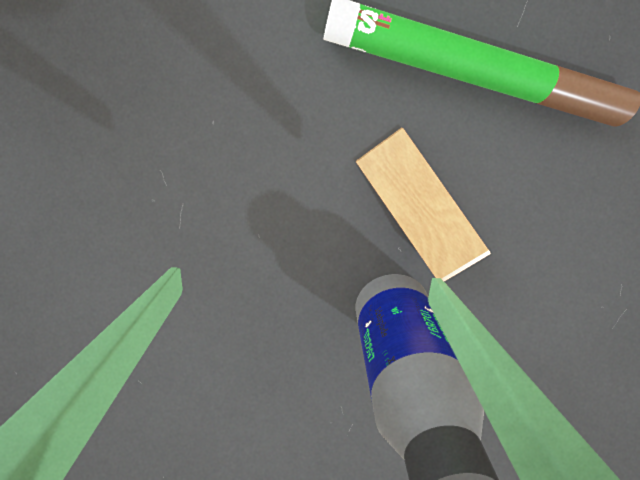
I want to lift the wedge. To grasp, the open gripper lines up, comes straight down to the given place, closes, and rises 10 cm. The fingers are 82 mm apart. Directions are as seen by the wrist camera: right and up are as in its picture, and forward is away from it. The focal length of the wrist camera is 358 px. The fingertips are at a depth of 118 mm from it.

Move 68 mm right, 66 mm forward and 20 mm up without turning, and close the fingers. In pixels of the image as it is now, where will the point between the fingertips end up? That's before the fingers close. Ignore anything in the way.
[443, 230]

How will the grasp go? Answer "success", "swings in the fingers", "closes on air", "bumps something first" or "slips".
success
